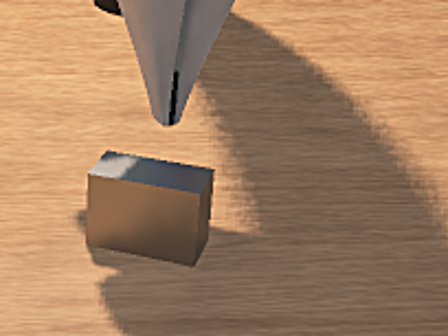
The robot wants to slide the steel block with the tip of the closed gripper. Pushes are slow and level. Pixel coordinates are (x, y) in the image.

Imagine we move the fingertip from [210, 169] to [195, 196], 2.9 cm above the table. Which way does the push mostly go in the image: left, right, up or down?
down

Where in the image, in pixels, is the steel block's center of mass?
[149, 207]

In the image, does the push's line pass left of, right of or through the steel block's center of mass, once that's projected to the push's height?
Right of it

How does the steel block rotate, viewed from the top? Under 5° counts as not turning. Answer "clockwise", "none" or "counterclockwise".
clockwise
